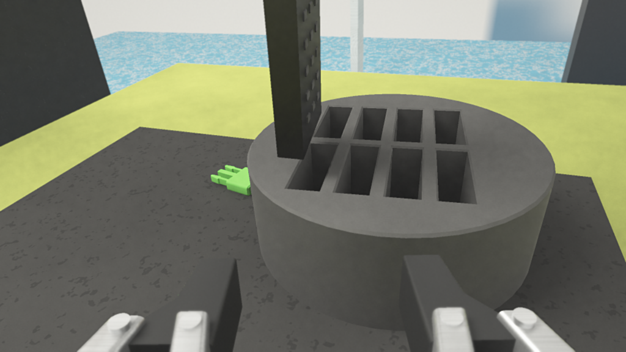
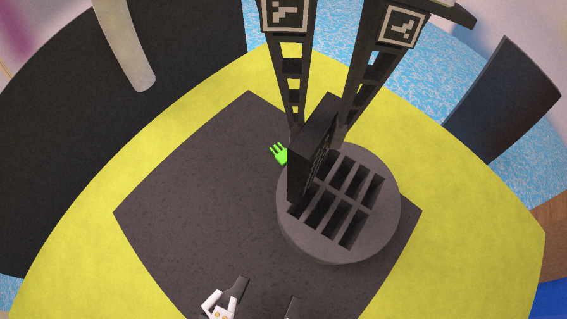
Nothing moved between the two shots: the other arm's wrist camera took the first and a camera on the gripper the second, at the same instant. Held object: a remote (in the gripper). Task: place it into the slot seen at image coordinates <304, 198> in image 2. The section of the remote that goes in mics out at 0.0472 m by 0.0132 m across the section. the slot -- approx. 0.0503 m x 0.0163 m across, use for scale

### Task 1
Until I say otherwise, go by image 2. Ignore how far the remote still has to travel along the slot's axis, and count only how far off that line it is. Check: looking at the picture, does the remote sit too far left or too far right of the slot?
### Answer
Too far left
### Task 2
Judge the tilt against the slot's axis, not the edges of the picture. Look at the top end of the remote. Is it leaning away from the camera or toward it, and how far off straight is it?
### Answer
Toward the camera, 6.3 degrees
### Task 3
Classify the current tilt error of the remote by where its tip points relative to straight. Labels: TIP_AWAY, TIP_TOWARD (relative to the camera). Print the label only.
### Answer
TIP_AWAY
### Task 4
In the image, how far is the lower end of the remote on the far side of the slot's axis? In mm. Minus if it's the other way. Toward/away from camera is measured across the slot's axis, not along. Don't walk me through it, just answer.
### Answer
+9
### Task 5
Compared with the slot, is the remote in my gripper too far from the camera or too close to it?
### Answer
It's too far from the camera.
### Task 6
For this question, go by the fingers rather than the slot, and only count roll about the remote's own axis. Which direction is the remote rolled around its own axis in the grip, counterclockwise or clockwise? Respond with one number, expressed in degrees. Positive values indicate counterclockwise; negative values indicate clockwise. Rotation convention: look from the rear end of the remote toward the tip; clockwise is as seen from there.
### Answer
-31.0
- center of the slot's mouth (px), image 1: (314, 163)
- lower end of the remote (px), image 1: (301, 134)
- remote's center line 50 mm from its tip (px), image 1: (296, 40)
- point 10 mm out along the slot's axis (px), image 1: (313, 146)
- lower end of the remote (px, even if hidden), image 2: (302, 186)
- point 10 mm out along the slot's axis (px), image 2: (305, 195)
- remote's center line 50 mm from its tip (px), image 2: (306, 172)
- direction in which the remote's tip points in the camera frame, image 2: [0.01, 0.38, 0.92]
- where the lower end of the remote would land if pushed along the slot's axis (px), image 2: (301, 190)
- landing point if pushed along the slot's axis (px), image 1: (302, 156)
